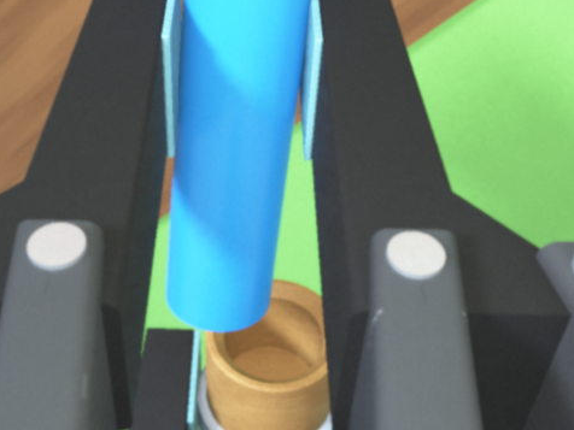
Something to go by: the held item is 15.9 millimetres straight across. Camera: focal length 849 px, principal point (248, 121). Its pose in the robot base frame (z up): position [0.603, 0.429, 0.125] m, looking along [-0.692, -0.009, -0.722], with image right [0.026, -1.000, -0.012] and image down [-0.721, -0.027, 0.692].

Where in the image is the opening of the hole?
(273, 330)
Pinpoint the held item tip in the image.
(217, 300)
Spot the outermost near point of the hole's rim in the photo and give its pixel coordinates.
(273, 373)
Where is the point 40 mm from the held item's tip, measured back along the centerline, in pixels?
(240, 64)
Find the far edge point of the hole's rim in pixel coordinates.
(274, 290)
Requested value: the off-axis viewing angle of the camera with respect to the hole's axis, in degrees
37°
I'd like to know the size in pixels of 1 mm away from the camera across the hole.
5.0
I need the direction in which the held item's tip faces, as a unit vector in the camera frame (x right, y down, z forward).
[-0.09, 0.87, 0.49]
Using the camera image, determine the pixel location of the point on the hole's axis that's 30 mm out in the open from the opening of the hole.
(283, 200)
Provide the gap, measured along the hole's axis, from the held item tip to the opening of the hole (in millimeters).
11.1 mm
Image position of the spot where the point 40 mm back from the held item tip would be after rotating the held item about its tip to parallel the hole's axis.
(218, 93)
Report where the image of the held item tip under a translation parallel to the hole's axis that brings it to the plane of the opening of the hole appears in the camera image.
(217, 344)
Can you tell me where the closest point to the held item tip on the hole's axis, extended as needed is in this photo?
(277, 286)
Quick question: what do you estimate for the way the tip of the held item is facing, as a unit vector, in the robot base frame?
[-0.97, 0.06, 0.25]
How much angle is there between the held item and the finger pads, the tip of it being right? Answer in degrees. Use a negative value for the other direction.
-4
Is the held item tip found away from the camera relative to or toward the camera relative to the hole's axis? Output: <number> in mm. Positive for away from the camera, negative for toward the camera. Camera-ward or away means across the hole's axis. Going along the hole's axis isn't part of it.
-3.2
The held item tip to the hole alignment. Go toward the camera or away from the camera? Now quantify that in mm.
away, 3.2 mm
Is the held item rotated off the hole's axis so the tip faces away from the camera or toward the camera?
toward
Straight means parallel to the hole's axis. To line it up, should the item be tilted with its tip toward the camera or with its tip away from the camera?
Tilt it 10° with its tip away from the camera.
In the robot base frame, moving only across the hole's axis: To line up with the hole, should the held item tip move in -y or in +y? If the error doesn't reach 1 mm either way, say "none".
-y
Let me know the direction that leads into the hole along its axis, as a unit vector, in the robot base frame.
[-1.00, 0.00, 0.08]
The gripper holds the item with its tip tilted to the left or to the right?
The tip is tilted to the left.
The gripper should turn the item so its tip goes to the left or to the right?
So the tip goes to the right.
